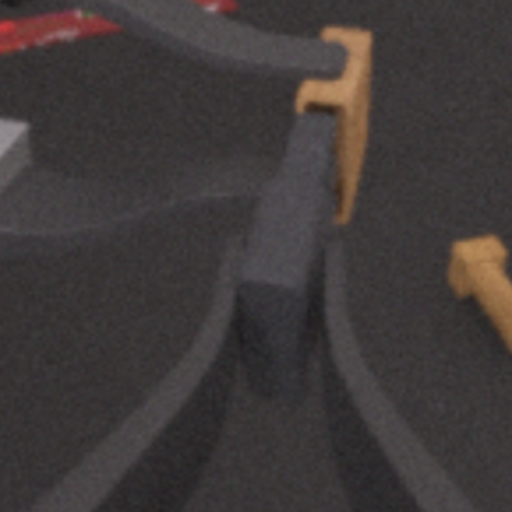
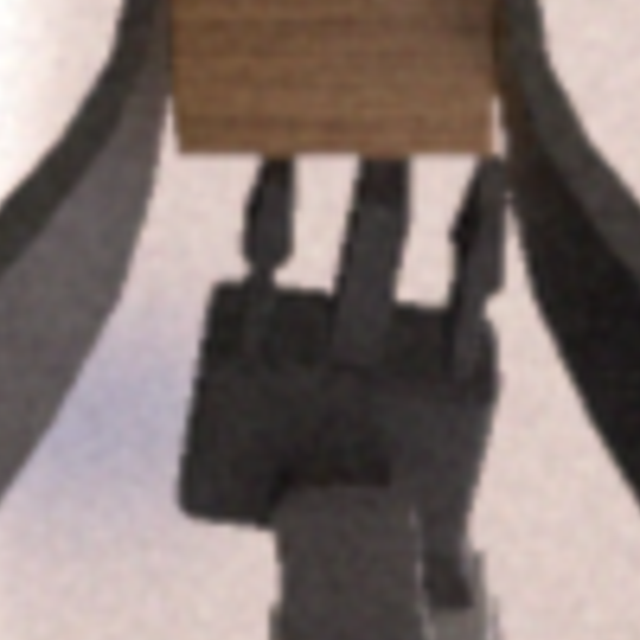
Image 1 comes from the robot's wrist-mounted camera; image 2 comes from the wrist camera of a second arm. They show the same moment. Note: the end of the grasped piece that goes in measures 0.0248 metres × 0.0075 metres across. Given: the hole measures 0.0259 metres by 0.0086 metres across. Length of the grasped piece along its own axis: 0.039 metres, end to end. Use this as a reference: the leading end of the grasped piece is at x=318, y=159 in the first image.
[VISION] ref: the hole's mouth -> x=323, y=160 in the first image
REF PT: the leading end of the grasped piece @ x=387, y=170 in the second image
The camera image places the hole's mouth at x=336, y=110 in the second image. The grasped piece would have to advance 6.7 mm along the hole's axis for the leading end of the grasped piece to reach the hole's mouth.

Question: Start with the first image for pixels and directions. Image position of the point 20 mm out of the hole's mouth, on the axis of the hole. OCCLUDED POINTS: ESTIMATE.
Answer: x=304, y=224

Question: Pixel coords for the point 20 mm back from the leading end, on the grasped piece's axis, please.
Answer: x=297, y=242

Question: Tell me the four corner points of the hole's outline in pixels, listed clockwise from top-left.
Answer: x=303, y=100, x=346, y=105, x=342, y=218, x=301, y=212

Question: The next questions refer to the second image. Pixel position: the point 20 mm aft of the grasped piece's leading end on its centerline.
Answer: x=353, y=338

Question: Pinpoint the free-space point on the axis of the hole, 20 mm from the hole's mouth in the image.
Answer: x=338, y=284

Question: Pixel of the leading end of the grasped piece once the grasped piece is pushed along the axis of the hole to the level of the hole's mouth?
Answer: x=387, y=110

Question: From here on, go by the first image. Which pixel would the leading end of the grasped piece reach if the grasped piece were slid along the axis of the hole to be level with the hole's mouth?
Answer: x=324, y=140

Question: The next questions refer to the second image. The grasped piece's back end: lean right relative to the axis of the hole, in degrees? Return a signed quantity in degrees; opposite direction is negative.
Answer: -10

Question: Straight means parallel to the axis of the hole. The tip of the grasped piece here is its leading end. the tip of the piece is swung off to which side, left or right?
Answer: right

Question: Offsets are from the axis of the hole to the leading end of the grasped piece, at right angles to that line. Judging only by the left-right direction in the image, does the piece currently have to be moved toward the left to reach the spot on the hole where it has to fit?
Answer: Yes

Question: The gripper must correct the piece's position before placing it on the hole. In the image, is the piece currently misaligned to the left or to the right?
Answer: To the right
